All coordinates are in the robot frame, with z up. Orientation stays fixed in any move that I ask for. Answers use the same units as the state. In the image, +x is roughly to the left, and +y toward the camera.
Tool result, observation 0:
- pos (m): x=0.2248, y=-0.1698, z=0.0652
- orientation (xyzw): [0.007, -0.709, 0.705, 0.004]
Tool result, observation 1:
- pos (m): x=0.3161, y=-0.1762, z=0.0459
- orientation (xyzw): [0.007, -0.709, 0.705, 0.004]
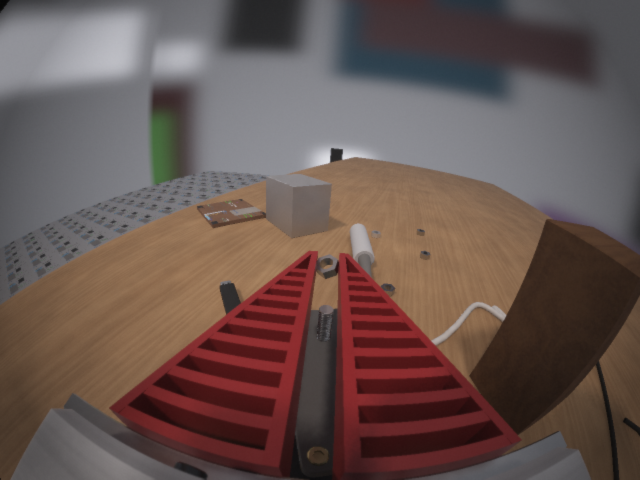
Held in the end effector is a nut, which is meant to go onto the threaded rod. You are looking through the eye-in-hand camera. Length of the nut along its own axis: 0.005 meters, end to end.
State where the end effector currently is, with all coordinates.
x=0.3161, y=-0.1762, z=0.0459
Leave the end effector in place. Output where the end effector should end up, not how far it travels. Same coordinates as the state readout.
x=0.3161, y=-0.1762, z=0.0459
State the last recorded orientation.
[0.007, -0.709, 0.705, 0.004]
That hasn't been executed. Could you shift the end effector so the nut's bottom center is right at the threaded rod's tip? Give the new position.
x=0.3159, y=-0.1515, z=0.0425
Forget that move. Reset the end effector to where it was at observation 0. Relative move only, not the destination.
x=-0.0913, y=0.0064, z=0.0193
